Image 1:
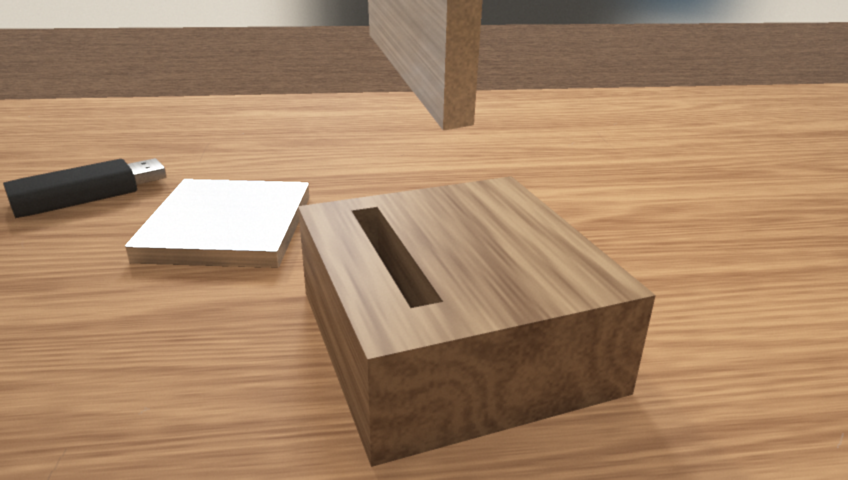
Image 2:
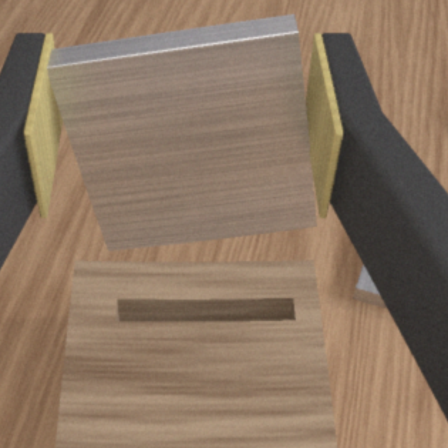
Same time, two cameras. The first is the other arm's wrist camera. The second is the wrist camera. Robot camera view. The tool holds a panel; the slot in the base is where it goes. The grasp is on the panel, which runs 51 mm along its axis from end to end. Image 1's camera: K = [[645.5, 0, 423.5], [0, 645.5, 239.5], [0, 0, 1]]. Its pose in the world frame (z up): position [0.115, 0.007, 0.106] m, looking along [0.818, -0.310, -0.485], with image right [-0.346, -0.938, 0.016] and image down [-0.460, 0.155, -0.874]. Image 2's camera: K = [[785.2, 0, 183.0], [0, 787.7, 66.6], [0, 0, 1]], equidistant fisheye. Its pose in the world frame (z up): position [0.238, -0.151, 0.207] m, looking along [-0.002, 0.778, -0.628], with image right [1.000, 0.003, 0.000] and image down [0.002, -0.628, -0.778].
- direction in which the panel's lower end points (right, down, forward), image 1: [-0.01, 0.77, 0.64]
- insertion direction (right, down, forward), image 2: [0.00, 0.78, 0.63]
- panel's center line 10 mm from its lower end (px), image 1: (415, 29)
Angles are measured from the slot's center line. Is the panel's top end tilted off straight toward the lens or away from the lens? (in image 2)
Away from the lens, 3.5 degrees.
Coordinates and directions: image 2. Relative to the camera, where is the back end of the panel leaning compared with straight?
Away from the camera
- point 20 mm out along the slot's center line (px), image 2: (207, 266)
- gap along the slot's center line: 41.5 mm
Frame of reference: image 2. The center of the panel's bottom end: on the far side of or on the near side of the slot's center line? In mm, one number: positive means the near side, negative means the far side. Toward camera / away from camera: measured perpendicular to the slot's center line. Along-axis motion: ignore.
+5.8
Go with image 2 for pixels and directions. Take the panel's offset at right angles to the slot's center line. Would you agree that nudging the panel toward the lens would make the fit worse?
Yes
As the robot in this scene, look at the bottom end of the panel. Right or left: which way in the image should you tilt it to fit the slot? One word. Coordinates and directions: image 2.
left
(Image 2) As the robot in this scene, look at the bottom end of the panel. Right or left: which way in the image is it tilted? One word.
right
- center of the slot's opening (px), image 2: (205, 310)
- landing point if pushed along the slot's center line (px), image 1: (414, 246)
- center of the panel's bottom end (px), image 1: (415, 75)
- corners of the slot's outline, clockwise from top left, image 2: (117, 298), (293, 297), (295, 320), (115, 321)
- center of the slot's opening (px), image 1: (391, 250)
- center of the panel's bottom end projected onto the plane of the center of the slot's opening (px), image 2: (207, 328)
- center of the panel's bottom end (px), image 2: (211, 230)
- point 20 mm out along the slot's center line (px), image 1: (390, 173)
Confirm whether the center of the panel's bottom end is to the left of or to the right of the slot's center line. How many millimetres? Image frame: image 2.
0.6 mm right
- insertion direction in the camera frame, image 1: [-0.02, 0.87, 0.49]
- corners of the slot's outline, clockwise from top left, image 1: (351, 210), (377, 206), (443, 301), (410, 308)
